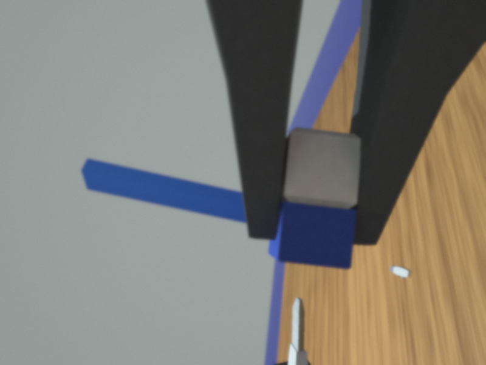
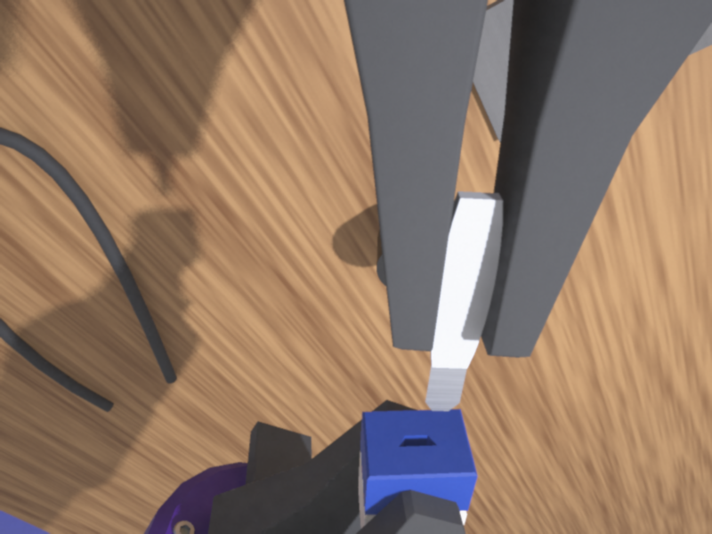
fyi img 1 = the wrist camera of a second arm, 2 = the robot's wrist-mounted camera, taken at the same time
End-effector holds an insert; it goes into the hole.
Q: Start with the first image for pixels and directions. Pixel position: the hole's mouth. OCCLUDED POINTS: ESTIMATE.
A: [304, 261]

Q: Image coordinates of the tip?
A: [299, 298]

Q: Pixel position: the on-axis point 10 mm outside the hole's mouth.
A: [299, 315]

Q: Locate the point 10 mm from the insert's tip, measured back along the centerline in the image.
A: [298, 351]

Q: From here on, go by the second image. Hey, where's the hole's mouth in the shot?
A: [417, 440]

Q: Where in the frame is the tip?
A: [439, 409]

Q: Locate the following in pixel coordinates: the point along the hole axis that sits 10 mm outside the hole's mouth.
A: [423, 399]

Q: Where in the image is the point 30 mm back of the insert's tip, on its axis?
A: [472, 236]

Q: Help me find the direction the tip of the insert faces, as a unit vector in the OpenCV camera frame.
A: [-0.06, 0.84, 0.53]

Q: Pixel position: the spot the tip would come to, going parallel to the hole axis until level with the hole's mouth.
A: [434, 438]

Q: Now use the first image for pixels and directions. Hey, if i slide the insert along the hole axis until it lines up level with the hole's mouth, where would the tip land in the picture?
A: [303, 260]

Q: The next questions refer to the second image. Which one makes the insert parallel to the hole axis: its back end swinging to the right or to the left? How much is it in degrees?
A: 0°

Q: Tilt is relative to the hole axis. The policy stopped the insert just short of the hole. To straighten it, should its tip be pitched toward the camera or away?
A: Its tip should be pitched away from the camera.

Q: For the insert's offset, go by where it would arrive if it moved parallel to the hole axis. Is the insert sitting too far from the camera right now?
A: Yes

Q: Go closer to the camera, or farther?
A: Closer.

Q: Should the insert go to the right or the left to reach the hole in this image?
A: The left

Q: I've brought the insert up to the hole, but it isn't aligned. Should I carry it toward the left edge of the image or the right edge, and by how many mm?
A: The left edge, 2.6 mm
